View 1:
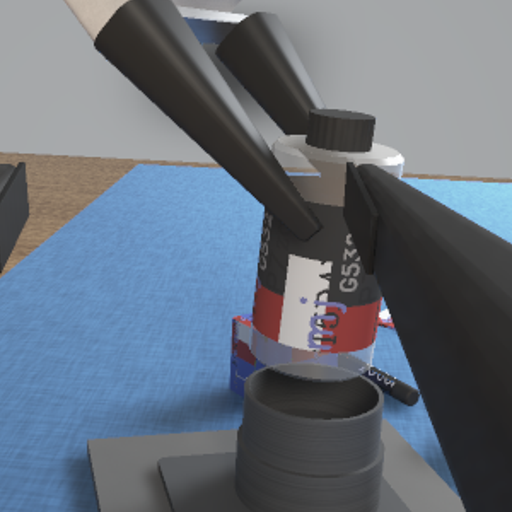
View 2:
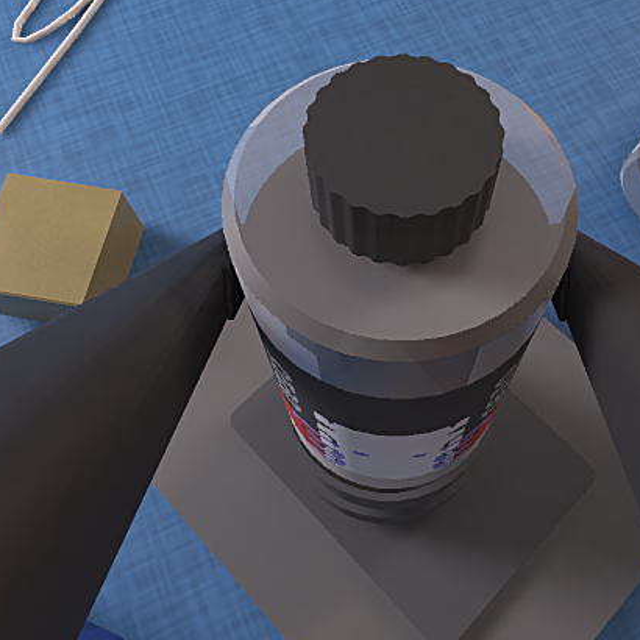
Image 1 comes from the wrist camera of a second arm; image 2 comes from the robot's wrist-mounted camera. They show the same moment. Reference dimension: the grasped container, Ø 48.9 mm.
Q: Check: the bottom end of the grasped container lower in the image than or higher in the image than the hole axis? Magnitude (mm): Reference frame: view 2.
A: 3 mm lower
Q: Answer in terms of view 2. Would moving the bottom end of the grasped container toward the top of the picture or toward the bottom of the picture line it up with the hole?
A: Up
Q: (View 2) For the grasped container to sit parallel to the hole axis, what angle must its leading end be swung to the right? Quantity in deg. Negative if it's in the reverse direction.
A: 0
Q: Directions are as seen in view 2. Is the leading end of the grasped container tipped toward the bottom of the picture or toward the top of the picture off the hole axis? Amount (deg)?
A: 4 deg down
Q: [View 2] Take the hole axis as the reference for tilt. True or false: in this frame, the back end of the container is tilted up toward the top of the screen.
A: True
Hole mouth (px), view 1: (313, 389)
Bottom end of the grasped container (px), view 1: (309, 356)
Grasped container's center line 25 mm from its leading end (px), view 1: (317, 297)
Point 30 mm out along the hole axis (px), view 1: (318, 318)
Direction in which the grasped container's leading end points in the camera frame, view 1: [-0.09, 0.96, 0.26]
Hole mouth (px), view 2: (388, 387)
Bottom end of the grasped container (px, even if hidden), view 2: (390, 384)
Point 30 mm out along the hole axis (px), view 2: (390, 354)
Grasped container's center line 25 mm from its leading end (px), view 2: (392, 346)
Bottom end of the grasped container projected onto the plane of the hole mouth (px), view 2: (389, 398)
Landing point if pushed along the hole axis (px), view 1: (307, 388)
